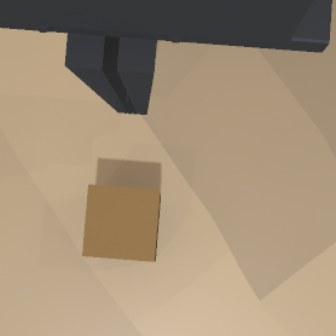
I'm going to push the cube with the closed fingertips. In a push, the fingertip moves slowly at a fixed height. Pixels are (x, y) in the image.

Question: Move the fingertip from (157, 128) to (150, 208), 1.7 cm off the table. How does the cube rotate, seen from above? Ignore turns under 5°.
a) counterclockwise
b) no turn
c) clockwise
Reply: c

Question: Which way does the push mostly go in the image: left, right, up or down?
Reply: down
